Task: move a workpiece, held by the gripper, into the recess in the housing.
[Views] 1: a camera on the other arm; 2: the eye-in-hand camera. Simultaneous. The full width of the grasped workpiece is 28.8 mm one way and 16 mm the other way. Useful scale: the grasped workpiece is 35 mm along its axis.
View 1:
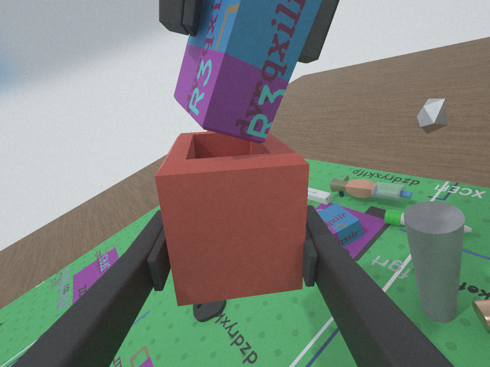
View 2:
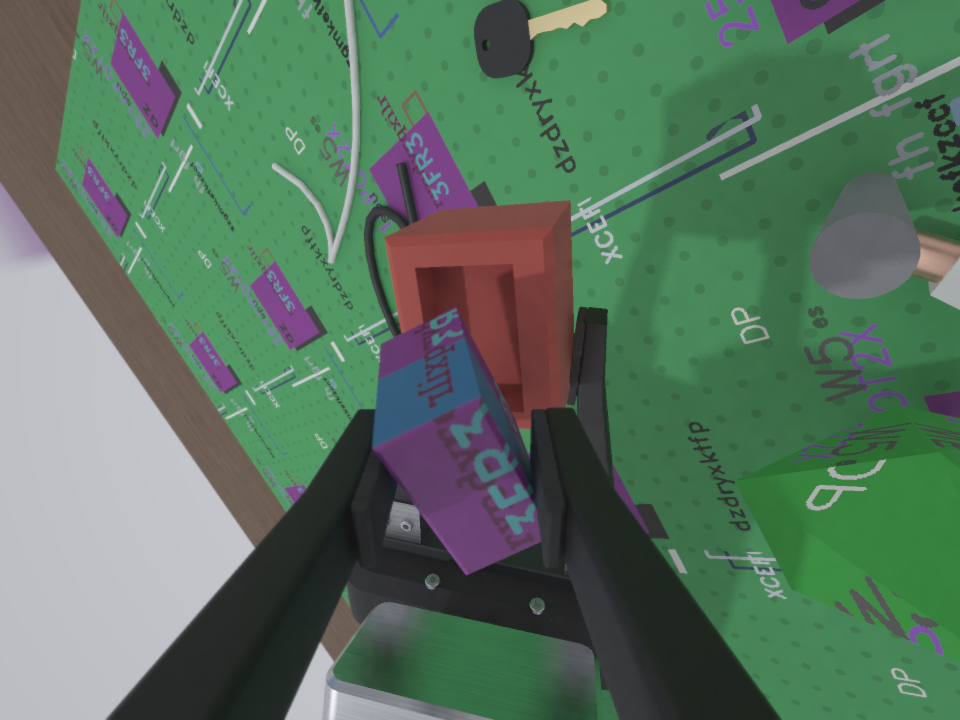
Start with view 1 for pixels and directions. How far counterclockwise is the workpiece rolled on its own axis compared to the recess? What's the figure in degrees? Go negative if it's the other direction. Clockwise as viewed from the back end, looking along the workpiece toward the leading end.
19
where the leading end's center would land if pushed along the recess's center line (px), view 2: (461, 365)

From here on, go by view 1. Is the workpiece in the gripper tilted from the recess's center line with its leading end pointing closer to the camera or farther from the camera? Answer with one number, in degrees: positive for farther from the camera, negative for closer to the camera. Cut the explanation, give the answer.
3

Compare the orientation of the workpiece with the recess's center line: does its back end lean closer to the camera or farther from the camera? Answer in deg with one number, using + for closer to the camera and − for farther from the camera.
3
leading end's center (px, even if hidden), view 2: (451, 381)
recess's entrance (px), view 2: (471, 342)

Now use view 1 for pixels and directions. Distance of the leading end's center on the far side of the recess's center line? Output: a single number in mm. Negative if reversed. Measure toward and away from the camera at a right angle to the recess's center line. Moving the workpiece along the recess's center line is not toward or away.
-5.5
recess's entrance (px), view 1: (224, 142)
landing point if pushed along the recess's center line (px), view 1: (215, 146)
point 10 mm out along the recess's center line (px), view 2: (457, 362)

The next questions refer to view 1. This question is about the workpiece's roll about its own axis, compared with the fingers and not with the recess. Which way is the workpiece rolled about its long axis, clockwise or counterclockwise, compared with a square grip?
counterclockwise
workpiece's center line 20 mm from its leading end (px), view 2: (462, 438)
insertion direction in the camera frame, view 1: [0.04, 0.93, 0.36]
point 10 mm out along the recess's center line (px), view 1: (222, 107)

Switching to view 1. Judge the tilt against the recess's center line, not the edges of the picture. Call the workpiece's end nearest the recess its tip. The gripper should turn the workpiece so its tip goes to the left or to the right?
So the tip goes to the right.

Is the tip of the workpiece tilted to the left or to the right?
The tip is tilted to the left.

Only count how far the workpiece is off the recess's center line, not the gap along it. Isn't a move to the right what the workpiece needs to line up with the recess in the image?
Yes

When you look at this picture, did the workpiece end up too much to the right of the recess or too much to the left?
left
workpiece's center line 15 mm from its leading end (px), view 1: (232, 61)
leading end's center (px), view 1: (213, 119)

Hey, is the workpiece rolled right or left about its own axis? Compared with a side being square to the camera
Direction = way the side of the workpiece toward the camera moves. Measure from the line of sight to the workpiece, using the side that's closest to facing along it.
right

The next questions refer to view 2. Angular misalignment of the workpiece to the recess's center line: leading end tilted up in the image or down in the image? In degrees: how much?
1° up
